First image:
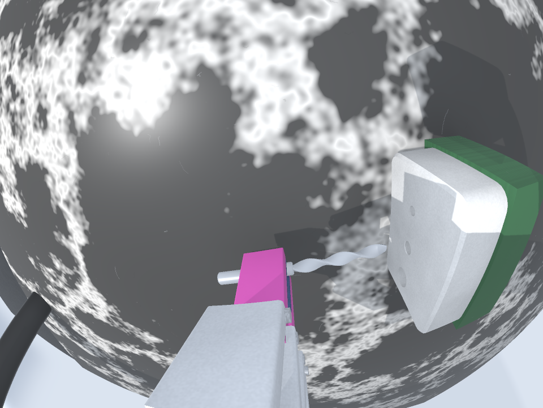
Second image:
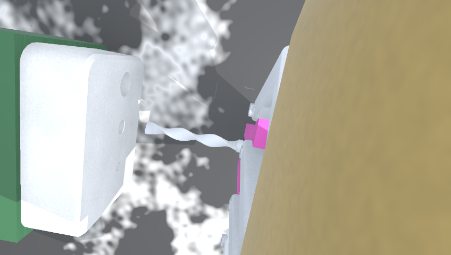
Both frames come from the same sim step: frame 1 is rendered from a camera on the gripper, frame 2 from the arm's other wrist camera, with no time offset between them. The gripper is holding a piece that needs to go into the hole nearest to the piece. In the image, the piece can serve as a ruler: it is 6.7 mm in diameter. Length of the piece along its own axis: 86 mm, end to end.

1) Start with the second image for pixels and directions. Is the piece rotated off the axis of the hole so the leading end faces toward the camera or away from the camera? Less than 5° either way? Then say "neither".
neither

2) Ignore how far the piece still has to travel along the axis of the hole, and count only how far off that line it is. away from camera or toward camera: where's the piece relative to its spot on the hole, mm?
away from camera, 4 mm

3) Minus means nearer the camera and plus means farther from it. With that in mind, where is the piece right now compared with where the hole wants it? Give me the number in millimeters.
+4 mm

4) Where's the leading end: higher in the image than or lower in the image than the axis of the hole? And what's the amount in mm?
Higher, 2 mm
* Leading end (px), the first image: [384, 248]
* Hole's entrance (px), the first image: [407, 247]
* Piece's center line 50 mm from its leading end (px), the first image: [287, 269]
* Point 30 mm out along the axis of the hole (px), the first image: [351, 261]
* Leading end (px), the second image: [146, 127]
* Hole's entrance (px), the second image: [121, 127]
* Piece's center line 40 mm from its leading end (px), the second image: [222, 142]
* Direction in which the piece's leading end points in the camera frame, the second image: [-0.98, -0.20, 0.00]
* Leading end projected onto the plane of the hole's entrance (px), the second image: [125, 123]
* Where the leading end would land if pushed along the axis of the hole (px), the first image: [403, 243]

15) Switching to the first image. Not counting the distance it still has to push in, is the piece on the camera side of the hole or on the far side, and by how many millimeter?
On the far side, 4 mm.
